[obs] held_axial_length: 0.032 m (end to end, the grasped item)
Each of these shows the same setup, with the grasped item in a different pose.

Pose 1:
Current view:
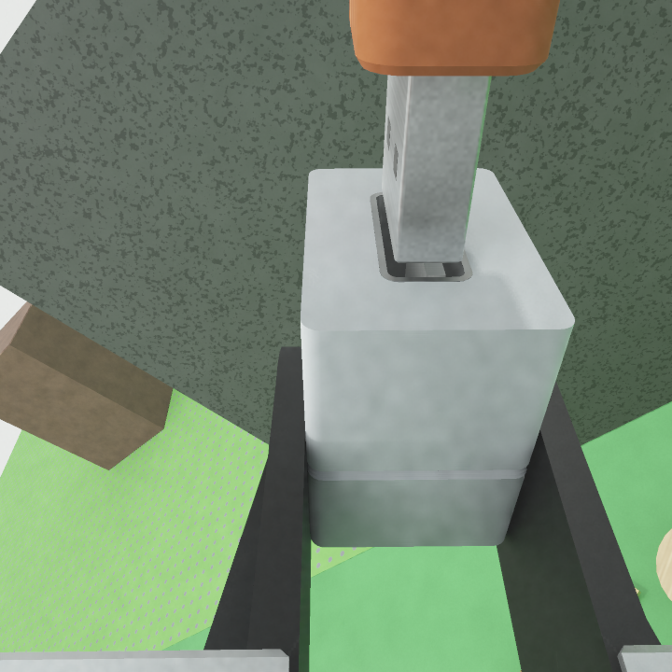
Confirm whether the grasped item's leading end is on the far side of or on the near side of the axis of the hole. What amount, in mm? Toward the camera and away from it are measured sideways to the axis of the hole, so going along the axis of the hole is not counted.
0.2 mm to the near side

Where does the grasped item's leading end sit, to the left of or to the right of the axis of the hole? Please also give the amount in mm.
0.0 mm

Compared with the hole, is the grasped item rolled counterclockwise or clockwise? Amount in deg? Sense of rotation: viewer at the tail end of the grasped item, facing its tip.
0.0 degrees

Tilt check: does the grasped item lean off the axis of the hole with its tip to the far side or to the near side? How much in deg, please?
0.0 degrees

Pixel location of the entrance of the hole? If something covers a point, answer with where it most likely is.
(415, 231)

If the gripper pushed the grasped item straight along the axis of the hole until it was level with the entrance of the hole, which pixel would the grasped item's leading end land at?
(416, 233)

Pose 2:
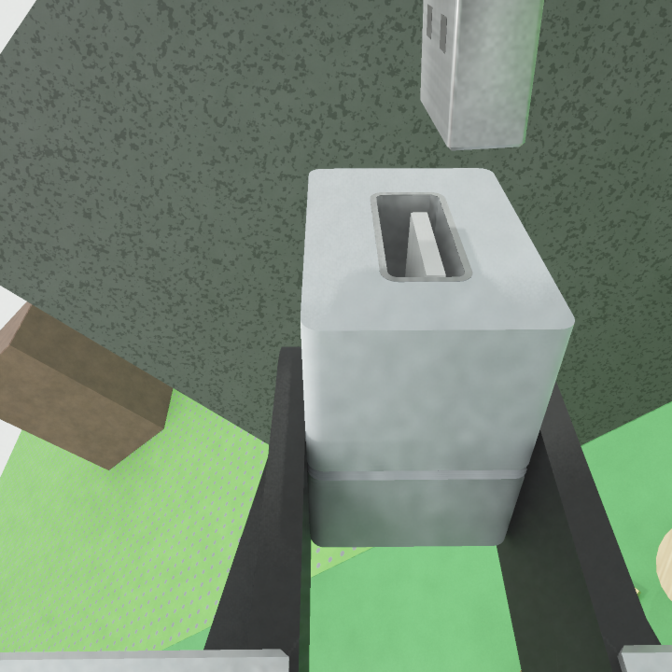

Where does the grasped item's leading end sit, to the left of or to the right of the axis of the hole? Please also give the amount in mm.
2.6 mm right

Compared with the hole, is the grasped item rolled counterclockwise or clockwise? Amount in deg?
0.3 degrees counterclockwise

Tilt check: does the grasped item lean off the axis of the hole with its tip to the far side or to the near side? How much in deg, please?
2.8 degrees to the near side

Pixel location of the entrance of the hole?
(415, 231)

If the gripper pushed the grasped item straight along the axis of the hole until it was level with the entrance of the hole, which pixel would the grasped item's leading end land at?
(450, 232)

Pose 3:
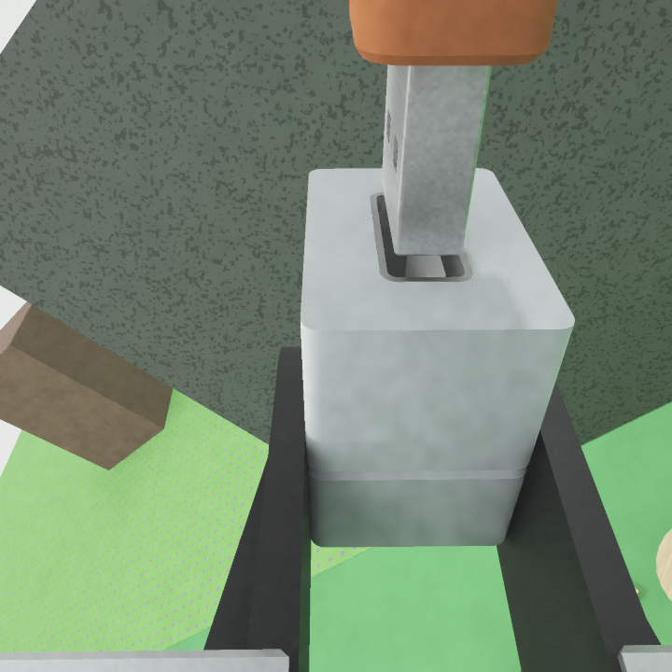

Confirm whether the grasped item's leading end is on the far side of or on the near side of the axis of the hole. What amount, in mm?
0.0 mm

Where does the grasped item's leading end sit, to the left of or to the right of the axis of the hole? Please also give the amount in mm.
0.0 mm

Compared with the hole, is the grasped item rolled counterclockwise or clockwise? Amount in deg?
0.0 degrees

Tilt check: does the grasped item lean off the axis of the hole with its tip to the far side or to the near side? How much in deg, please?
0.0 degrees

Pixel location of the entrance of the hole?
(415, 231)

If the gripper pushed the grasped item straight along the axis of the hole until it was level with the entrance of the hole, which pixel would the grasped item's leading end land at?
(415, 231)

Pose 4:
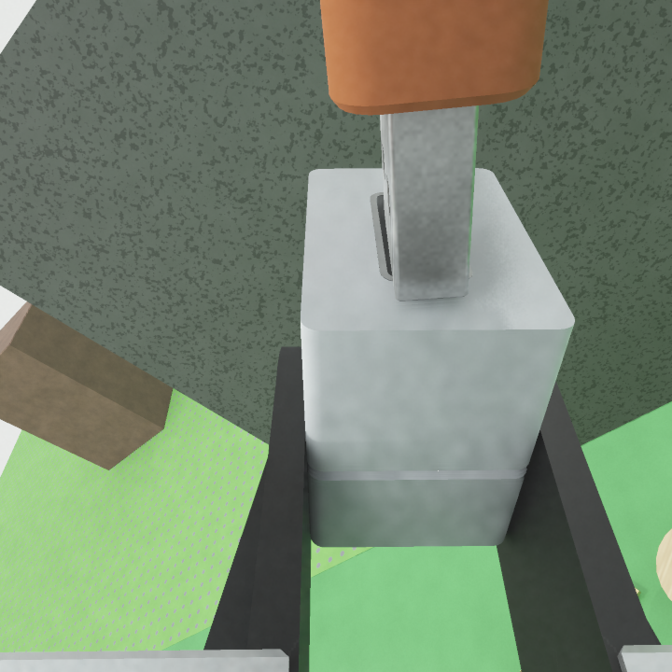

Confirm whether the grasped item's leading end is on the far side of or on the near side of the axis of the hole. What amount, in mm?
3.6 mm to the near side

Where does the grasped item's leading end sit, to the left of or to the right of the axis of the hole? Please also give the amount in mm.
0.5 mm right

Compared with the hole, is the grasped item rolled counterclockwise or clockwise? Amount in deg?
1.1 degrees clockwise

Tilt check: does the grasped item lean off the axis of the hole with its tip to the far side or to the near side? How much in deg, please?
1.3 degrees to the far side

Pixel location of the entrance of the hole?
(415, 231)

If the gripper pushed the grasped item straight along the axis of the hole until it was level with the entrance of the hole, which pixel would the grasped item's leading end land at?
(421, 256)

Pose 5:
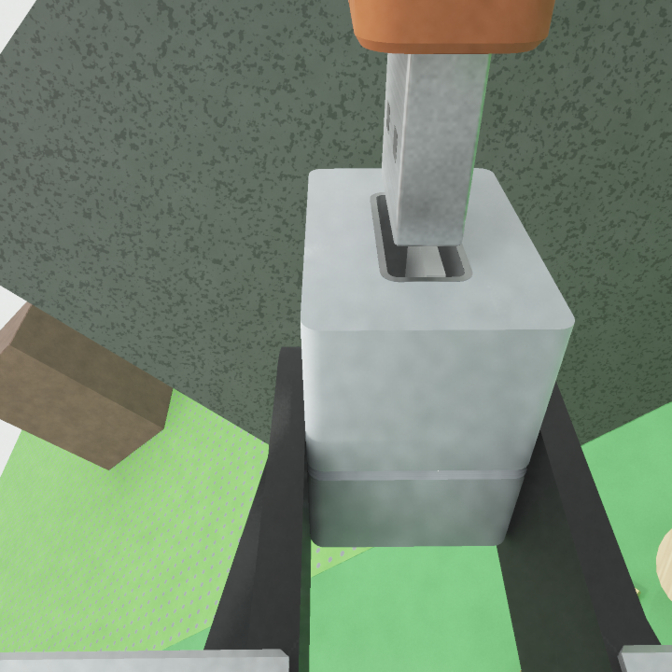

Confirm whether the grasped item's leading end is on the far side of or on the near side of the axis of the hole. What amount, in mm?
0.4 mm to the far side

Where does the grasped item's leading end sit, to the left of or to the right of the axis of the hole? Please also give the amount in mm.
0.1 mm left

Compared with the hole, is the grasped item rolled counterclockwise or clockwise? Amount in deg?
0.0 degrees

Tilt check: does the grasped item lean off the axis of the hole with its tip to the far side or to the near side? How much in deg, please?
0.0 degrees

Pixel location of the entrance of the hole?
(415, 231)

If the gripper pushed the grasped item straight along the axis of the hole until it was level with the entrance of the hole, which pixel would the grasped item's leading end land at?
(415, 229)

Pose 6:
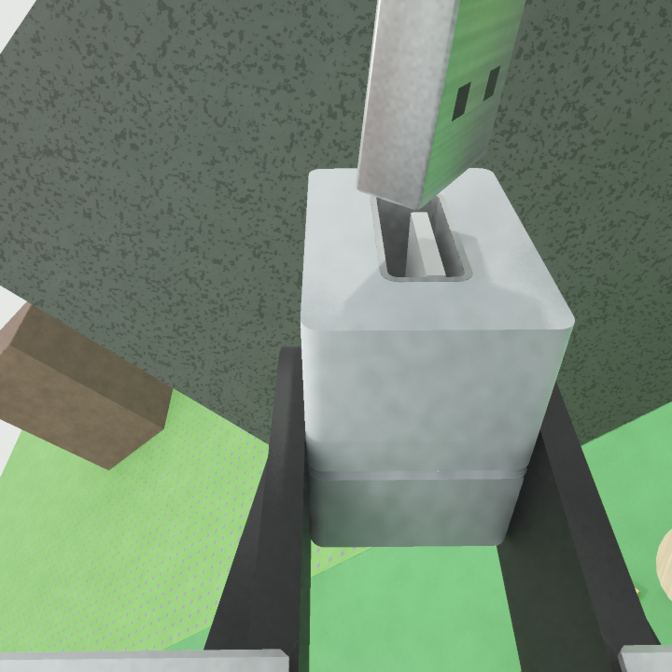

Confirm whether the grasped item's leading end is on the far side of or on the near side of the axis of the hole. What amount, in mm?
1.5 mm to the near side

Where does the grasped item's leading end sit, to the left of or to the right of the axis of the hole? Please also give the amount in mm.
0.2 mm right

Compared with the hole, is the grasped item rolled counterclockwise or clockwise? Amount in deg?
31.8 degrees clockwise

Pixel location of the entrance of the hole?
(415, 231)

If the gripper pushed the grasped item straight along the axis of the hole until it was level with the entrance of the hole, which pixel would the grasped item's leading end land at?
(418, 241)

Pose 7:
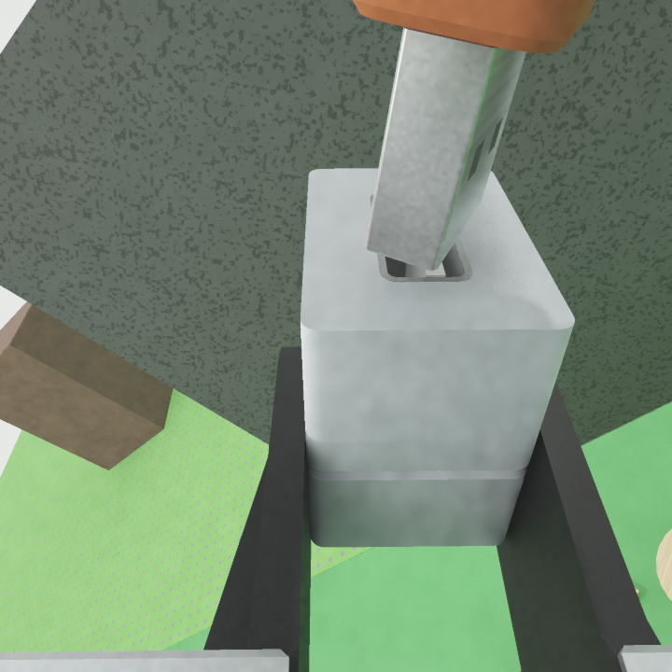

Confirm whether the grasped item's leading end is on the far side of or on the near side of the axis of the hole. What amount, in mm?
4.8 mm to the near side

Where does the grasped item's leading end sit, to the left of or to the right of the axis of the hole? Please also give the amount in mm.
0.8 mm right

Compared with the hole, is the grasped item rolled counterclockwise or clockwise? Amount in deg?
25.1 degrees clockwise

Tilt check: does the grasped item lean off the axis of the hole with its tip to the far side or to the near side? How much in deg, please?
2.2 degrees to the near side

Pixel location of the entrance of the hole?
(415, 231)

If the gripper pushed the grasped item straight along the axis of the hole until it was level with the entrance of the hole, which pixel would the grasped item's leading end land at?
(423, 265)
